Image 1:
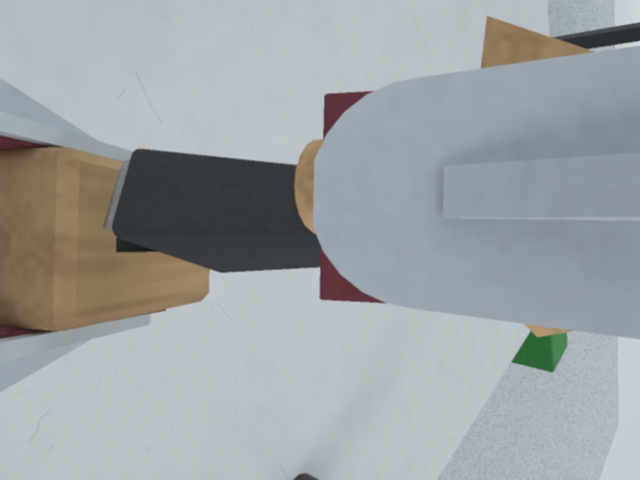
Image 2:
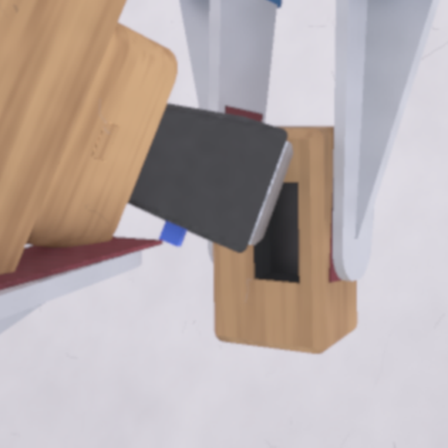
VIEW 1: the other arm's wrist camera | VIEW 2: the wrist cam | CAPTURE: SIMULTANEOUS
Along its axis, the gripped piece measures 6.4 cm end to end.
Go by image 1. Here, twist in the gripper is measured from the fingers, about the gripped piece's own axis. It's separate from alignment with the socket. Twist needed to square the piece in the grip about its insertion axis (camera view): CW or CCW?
CCW
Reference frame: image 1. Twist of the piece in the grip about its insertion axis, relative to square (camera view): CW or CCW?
CW
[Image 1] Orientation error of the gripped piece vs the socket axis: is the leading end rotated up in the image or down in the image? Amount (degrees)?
Up, 0.6°
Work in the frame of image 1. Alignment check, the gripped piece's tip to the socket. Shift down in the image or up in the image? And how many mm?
Down, 1 mm
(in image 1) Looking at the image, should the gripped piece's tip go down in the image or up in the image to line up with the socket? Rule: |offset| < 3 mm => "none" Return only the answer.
none
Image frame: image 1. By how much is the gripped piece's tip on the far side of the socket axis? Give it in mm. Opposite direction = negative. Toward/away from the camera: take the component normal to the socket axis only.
-9
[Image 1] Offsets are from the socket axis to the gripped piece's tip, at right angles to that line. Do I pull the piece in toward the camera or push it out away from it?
Push it out away from the camera, 9 mm.
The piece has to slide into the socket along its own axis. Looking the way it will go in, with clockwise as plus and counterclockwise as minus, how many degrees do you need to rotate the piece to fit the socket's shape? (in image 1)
-14.7°
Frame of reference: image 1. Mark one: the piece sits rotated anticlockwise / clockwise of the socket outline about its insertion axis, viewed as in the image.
clockwise
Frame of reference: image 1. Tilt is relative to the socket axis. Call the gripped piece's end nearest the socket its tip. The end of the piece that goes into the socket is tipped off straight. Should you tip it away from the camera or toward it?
toward
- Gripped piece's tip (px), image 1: (155,216)
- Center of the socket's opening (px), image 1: (152,222)
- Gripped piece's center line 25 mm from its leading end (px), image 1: (293,219)
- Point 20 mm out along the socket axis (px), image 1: (263,224)
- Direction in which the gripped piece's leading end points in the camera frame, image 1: [-0.86, -0.04, 0.51]
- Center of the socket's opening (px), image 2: (275,231)
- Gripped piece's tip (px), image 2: (260,188)
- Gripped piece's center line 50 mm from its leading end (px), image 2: (32,117)
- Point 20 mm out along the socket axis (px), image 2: (212,252)
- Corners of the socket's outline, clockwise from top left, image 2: (252,180), (298,182), (299,283), (253,279)
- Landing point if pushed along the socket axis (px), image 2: (277,184)
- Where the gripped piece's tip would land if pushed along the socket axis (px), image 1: (119,215)
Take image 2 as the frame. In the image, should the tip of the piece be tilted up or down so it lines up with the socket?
up
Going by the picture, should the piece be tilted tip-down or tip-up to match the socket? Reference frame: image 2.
tip-up
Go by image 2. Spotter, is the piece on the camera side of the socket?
Yes
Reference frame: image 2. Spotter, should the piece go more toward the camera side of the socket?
No
